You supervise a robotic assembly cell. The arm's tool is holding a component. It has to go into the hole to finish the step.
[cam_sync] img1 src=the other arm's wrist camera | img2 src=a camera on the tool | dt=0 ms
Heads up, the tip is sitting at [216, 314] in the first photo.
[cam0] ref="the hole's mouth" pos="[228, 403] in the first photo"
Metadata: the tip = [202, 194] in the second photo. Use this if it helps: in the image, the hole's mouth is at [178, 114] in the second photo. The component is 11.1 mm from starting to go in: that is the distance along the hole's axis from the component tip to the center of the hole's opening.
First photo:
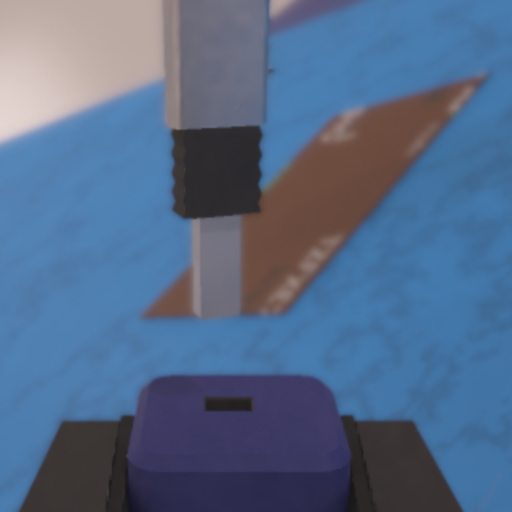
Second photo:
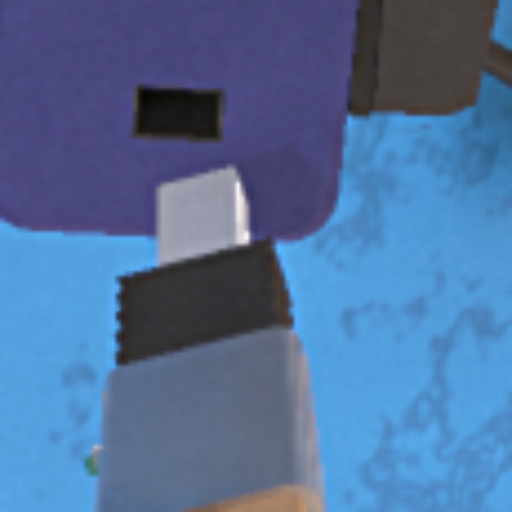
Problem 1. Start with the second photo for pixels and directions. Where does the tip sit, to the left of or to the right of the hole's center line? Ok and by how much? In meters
right, 0.001 m
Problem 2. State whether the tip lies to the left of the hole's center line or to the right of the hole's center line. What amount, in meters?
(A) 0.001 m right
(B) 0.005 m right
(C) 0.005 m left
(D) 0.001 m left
A
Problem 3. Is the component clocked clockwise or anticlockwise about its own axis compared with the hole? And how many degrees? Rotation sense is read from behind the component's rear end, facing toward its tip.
anticlockwise, 20°
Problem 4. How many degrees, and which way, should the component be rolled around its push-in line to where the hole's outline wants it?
20° clockwise.
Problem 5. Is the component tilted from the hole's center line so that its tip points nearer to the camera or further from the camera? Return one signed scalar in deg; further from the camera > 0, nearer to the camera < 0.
0
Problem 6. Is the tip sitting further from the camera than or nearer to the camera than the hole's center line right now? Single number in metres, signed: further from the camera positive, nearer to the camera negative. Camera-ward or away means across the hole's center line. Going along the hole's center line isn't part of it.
0.000
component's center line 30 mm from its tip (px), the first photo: [216, 48]
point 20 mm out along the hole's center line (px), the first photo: [229, 239]
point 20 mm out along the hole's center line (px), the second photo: [179, 261]
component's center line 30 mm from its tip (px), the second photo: [208, 462]
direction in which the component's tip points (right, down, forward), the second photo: [0.00, -0.42, 0.91]
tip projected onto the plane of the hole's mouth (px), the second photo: [200, 116]
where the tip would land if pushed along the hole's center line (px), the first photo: [216, 403]
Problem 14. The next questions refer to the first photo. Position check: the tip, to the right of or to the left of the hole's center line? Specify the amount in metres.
left, 0.001 m
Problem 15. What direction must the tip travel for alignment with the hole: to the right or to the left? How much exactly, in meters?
right, 0.001 m
